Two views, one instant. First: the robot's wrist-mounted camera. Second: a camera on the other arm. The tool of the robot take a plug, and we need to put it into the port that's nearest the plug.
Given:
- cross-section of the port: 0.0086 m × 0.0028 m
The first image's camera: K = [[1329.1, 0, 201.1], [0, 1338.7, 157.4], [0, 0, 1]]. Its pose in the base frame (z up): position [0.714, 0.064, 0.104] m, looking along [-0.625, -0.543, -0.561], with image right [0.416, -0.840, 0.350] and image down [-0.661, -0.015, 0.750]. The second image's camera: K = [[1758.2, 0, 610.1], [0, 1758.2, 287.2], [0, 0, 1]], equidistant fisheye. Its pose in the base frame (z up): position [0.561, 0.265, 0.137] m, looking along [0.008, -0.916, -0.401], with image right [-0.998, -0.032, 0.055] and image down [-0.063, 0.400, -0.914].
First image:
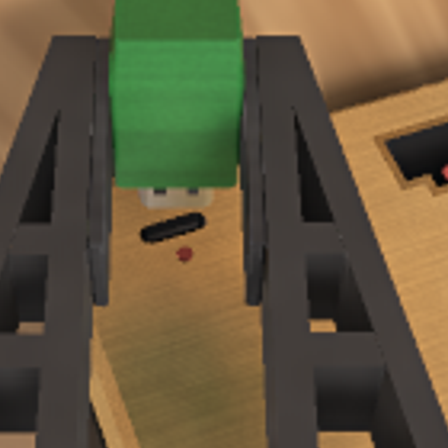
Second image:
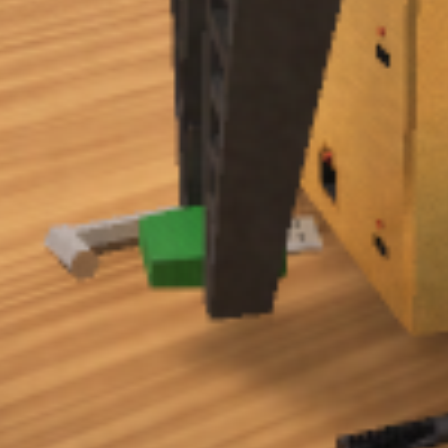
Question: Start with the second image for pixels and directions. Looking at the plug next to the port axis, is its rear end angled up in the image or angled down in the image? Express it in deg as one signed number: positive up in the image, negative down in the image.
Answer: 0

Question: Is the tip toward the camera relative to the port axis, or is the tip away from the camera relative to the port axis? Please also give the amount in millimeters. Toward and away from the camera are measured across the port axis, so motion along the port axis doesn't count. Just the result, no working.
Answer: 2.6 mm toward

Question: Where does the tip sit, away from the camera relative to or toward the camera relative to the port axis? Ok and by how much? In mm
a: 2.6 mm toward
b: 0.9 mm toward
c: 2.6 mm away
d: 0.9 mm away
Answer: a

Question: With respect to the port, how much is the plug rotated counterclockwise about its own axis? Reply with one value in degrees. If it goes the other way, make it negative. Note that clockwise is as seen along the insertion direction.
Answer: -20

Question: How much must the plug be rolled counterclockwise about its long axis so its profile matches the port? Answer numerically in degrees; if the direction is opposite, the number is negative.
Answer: 20

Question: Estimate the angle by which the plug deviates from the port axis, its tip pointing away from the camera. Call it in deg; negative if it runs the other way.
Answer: 0
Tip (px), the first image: (176, 199)
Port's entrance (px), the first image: (173, 227)
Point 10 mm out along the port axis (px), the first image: (173, 179)
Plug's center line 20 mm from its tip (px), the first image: (176, 85)
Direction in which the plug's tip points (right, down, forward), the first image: [-0.02, 0.60, 0.80]
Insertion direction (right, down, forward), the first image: [-0.02, 0.60, 0.80]
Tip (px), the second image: (317, 233)
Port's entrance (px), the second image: (380, 246)
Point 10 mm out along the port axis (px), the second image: (326, 252)
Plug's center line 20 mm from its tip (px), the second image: (205, 246)
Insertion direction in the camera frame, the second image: [0.92, -0.11, 0.38]
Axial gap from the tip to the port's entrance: 11.9 mm
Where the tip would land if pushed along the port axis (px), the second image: (382, 226)
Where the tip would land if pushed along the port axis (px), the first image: (176, 256)
